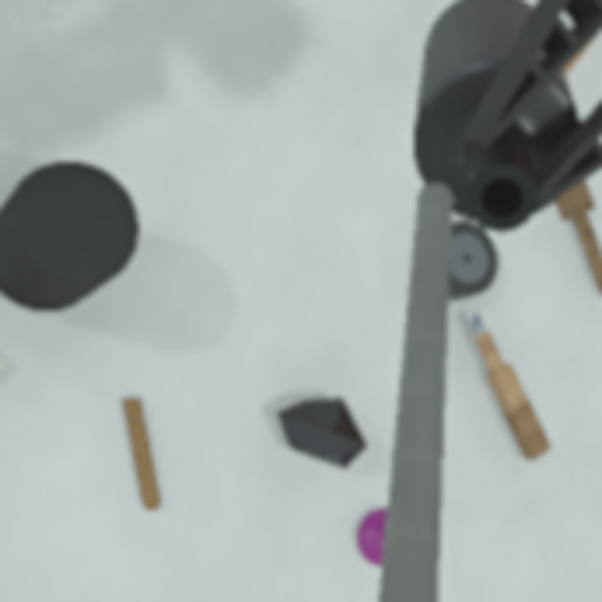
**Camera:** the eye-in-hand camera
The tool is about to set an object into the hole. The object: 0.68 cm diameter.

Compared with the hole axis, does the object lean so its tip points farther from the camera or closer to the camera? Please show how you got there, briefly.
Tip at (434, 199)
50 mm back along its center line: (425, 343)
If it were straight, that would be at (427, 317)
The difference has a component of 25.8 px farther from the camera
At about 5.82 px/mm, that's 25.8 / 5.82 = 4.4 mm
Its rear end leans asin(4.4 / 50) = 5° that way, so its tip points closer to the camera
Final answer: closer
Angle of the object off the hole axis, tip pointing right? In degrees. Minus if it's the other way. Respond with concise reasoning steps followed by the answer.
Tip at (434, 199)
50 mm back along its center line: (425, 343)
If it were straight, that would be at (427, 317)
The difference has a component of 2.8 px left
At about 6.57 px/mm, that's 2.8 / 6.57 = 0.4 mm
Its rear end leans asin(0.4 / 50) = 0° that way
Final answer: 0
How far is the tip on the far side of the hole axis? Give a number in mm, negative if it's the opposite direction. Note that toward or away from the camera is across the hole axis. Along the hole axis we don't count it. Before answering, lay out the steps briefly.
Tip at (434, 199), hole at (502, 198)
Gap along the axis ≈ 12.8 mm
Pushed straight in, it lands at (436, 176)
Its miss has a component of 23.9 px closer to the camera
Scale that way ≈ 4.67 px/mm
Offset = 23.9 / 4.67 = 5.1 mm
Final answer: -5.1
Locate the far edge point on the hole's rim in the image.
(502, 219)
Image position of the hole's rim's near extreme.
(502, 178)
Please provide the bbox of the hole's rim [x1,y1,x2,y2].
[480, 178, 523, 219]
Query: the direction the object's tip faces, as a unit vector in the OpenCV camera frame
[0.05, -0.56, 0.83]
